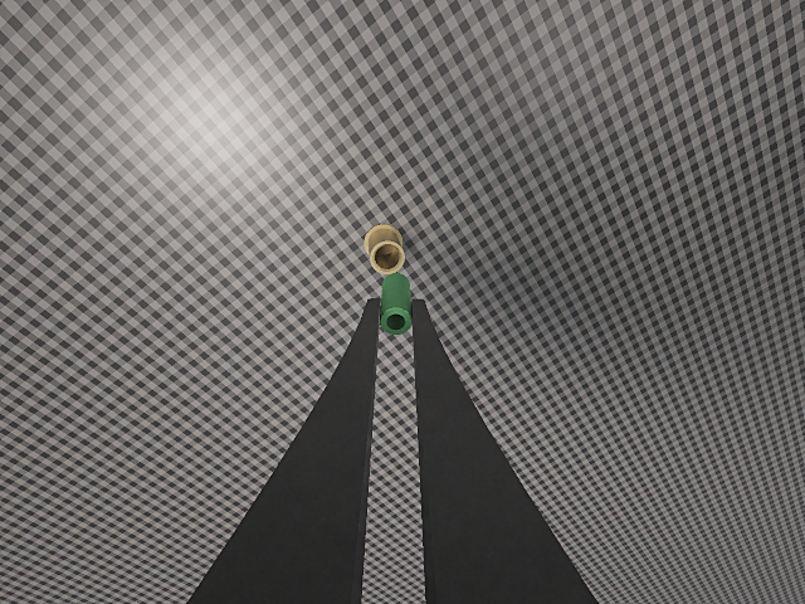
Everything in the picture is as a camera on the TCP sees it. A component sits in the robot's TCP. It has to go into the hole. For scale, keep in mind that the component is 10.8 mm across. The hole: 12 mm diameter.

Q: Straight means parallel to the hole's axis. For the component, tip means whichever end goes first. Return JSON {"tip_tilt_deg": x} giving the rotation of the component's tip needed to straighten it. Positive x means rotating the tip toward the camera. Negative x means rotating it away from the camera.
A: {"tip_tilt_deg": -3}
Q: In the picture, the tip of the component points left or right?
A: right
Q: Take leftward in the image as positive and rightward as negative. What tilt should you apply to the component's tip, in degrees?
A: 7°
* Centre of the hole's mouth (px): [387, 258]
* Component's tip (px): [396, 285]
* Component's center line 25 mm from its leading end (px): [395, 320]
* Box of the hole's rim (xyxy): [374, 245, 399, 269]
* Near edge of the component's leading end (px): [392, 273]
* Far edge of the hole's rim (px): [390, 269]
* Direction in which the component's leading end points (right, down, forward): [-0.01, -0.50, 0.87]
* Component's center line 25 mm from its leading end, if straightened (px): [404, 314]
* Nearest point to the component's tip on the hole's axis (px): [395, 286]
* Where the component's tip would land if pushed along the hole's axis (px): [388, 256]
